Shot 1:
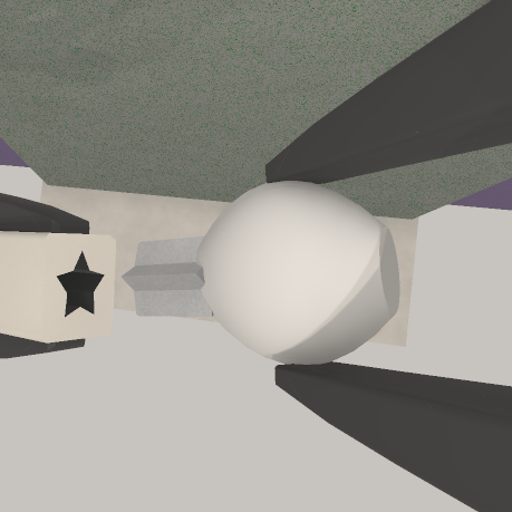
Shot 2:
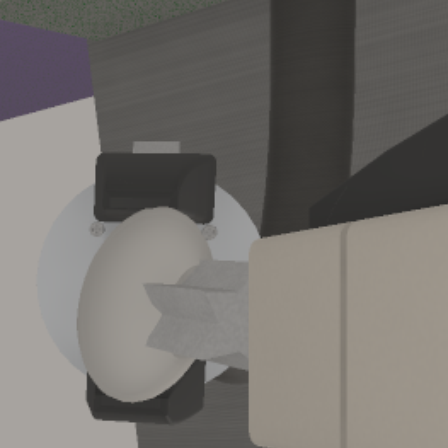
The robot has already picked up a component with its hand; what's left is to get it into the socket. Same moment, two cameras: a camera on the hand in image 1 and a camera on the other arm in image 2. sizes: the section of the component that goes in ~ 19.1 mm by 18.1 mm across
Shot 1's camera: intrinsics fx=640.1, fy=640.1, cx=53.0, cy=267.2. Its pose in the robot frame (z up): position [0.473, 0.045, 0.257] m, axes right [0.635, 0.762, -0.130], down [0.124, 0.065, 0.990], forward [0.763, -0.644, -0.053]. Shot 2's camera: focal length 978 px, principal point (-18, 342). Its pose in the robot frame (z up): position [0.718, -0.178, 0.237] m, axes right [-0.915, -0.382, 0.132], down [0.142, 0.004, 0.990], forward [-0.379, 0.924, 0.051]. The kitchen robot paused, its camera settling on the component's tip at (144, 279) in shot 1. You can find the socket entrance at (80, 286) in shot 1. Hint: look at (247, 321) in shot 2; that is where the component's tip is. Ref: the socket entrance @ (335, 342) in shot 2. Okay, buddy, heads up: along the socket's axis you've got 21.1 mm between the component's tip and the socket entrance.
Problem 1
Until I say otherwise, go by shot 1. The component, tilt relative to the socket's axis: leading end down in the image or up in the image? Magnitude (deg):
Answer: Down, 6°
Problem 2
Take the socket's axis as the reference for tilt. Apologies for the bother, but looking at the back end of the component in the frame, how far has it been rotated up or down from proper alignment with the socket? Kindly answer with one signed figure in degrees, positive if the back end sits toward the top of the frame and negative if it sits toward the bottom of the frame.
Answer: +6°
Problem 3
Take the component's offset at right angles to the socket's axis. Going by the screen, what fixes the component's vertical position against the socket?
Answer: Bring it lower
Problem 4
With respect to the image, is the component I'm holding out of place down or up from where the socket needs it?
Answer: up
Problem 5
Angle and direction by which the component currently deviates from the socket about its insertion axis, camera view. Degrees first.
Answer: 12° counterclockwise
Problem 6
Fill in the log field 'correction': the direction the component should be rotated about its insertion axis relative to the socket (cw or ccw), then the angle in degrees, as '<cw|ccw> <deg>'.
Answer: cw 12
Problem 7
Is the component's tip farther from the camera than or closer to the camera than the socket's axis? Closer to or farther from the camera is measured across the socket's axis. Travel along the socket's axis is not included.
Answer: Farther
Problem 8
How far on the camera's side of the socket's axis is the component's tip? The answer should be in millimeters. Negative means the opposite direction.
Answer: -1
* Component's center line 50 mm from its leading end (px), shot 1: (338, 272)
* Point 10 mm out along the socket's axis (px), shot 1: (107, 289)
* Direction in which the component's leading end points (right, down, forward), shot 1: [-0.69, 0.04, 0.72]
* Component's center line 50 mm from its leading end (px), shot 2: (121, 301)
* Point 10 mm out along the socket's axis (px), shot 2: (295, 342)
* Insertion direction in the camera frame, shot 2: [0.28, 0.00, -0.96]
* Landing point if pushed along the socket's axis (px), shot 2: (325, 317)
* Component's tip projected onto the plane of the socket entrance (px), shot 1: (85, 274)
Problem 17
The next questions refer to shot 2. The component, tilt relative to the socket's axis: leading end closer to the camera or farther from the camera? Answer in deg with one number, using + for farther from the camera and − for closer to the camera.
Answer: 0
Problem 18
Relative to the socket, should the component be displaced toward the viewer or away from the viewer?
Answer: Away from the viewer
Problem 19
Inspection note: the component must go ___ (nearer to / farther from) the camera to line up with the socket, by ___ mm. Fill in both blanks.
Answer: Farther from, 2 mm
